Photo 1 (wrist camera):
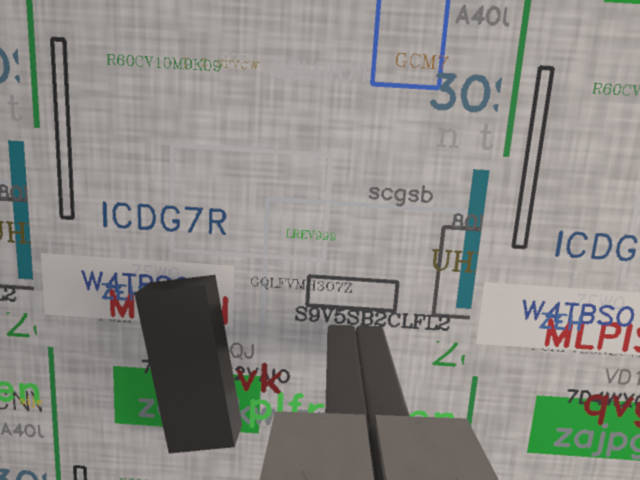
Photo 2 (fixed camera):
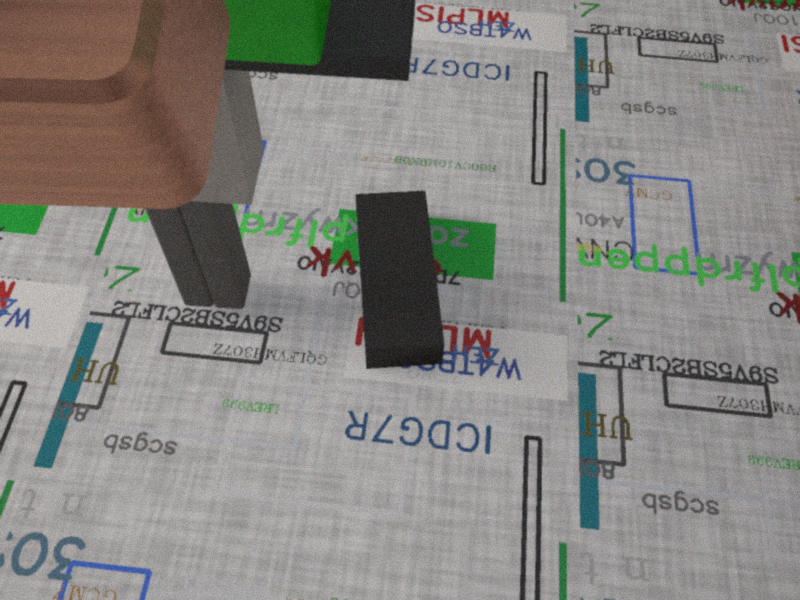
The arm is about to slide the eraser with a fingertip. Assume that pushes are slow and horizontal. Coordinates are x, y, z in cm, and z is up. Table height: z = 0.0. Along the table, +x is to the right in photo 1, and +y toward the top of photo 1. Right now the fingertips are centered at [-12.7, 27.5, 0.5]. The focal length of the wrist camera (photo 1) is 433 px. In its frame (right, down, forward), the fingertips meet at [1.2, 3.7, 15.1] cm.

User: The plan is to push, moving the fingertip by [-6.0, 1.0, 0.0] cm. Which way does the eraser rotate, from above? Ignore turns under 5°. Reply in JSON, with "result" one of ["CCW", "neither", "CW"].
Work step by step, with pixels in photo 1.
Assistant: The push goes from [354, 344] to [183, 315].
In photo 1, it goes mostly left.
The center of mass is at [192, 363].
The push's line passes above the center of mass.
Pushing left, above the center of mass, turns it counterclockwise.
Answer: {"result": "CCW"}

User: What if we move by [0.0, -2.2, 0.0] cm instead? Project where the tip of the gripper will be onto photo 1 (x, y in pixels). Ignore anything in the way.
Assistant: [353, 403]

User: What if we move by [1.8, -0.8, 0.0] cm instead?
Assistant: [406, 366]

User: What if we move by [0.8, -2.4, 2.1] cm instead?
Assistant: [383, 447]
